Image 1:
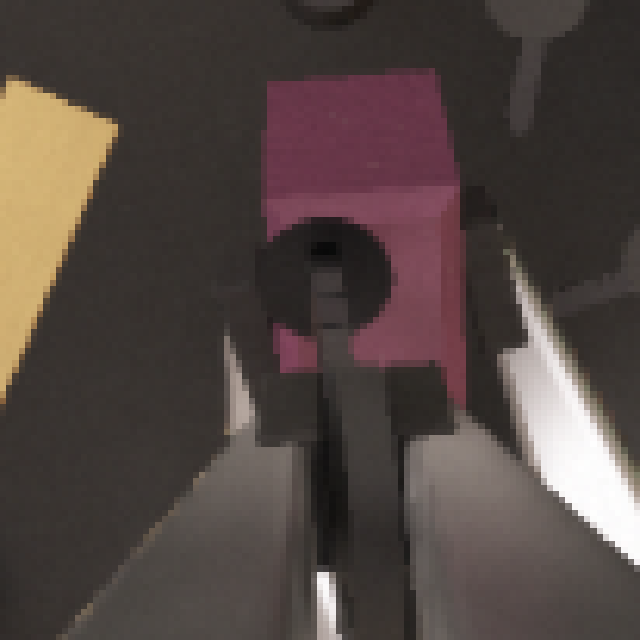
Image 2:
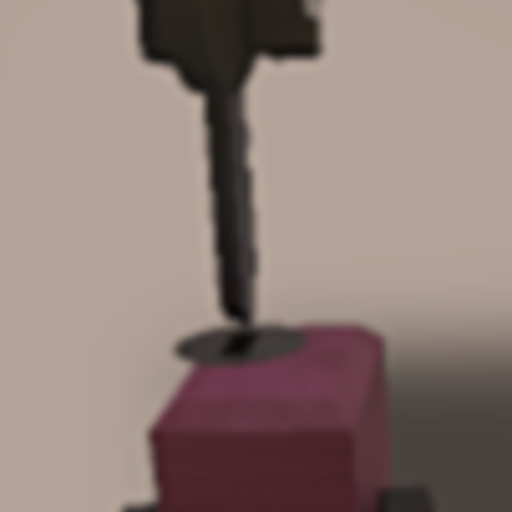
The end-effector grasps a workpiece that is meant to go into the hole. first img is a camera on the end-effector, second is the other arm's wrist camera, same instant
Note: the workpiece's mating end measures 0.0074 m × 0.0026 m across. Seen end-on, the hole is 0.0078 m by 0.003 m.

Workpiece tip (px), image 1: (322, 267)
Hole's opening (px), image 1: (324, 279)
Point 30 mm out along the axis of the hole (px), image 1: (331, 446)
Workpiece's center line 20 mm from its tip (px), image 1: (342, 399)
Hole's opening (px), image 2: (239, 344)
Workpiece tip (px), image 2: (241, 317)
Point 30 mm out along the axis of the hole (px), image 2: (210, 33)
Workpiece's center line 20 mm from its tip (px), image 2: (228, 124)
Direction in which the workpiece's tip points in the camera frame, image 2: [0.07, 0.83, 0.56]
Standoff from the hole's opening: 2.0 mm
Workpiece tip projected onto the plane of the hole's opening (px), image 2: (243, 336)
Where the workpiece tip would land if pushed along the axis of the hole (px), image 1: (322, 258)
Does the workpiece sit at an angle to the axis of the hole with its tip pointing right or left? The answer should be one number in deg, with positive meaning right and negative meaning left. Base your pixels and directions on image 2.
-1
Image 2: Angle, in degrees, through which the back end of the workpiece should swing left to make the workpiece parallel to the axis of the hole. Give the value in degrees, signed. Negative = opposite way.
1
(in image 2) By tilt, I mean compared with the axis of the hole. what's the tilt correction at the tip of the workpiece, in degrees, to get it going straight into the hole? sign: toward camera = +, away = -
+8°
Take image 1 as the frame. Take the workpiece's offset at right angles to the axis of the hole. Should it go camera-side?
No.
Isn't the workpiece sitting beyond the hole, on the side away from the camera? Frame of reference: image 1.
No
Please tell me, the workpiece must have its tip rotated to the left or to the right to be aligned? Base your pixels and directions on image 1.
To the right.
